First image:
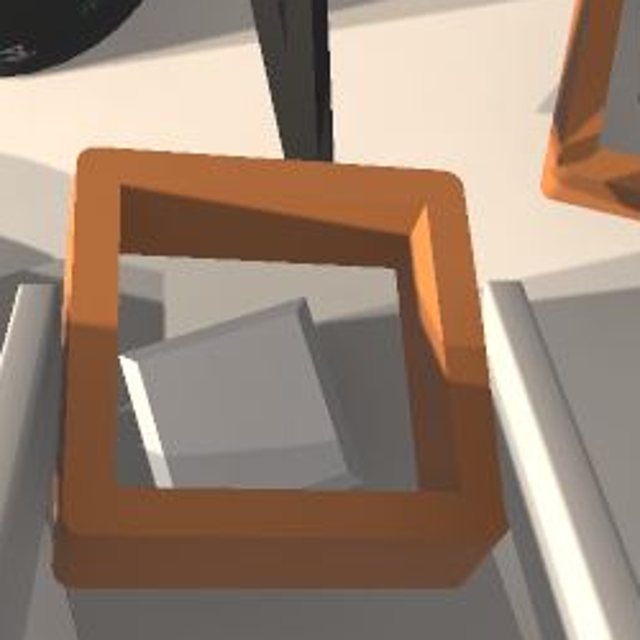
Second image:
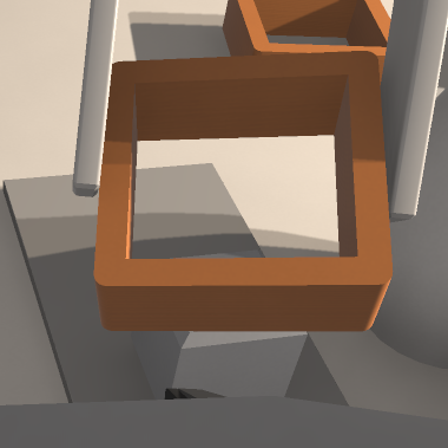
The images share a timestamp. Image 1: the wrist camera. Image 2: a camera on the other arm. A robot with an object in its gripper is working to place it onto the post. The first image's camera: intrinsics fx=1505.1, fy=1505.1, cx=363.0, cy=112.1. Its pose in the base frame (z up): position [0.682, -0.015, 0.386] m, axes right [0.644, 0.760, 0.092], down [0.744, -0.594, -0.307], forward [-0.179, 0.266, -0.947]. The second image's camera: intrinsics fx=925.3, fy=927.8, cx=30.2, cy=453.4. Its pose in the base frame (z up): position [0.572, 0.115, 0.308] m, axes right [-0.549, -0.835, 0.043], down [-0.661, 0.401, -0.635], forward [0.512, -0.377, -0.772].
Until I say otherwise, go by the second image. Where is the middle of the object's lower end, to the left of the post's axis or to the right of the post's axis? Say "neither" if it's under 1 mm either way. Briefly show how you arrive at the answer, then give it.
Leading end at (233, 219), post at (225, 289)
Gap along the axis ≈ 17.0 mm
Pushed straight on, it lands at (215, 290)
Its miss has a component of 8.8 px left
Scale that way ≈ 5.13 px/mm
Offset = 8.8 / 5.13 = 1.7 mm
=> Left

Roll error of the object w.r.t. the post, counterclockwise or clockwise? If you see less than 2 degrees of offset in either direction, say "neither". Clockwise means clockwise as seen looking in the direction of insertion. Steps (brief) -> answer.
Across its leading end, its midline runs from (106, 221) to (367, 216)
Matched to the post, that would run from (110, 252) to (359, 185)
So it's rolled about 17° clockwise
=> Clockwise

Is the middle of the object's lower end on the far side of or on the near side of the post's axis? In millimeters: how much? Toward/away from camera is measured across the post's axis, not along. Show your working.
Leading end at (233, 219), post at (225, 289)
Gap along the axis ≈ 17.0 mm
Pushed straight on, it lands at (215, 290)
Its miss has a component of 3.5 px to the near side
Scale that way ≈ 3.26 px/mm
Offset = 3.5 / 3.26 = 1.1 mm
=> Near side, 1.1 mm

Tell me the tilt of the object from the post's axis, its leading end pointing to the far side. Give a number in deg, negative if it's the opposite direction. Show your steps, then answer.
If it were straight, the object would be seen about 55° from end-on
It's seen about 35° from end-on
Its upper end leans 55 - 35 = 20° to the near side, so its leading end points to the far side
=> 20

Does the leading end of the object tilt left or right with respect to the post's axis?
Right

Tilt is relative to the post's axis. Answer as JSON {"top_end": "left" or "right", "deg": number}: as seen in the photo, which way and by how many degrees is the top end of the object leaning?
{"top_end": "left", "deg": 5}

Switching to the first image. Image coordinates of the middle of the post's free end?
(241, 416)

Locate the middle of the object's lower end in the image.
(260, 394)

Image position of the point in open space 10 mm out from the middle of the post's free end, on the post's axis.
(243, 407)

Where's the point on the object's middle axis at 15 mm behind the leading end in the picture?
(283, 333)

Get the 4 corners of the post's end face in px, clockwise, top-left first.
(136, 362), (296, 312), (347, 471), (184, 527)

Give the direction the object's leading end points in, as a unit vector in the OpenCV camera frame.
[-0.23, 0.59, 0.77]

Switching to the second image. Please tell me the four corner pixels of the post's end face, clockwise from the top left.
(157, 259), (257, 249), (296, 320), (189, 332)

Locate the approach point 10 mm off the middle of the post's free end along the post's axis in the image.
(235, 248)

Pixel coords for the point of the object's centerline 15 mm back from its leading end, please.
(239, 165)

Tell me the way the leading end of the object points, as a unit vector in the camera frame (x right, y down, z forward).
[0.14, 0.36, 0.92]

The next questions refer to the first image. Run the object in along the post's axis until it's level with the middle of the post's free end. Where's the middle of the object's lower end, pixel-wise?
(256, 411)

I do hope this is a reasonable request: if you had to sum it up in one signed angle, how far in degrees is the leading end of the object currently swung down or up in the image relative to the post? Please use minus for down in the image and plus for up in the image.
-19°

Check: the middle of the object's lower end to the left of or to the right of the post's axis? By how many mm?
Right, 1.9 mm

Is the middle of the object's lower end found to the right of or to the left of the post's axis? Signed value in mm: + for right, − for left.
1.9
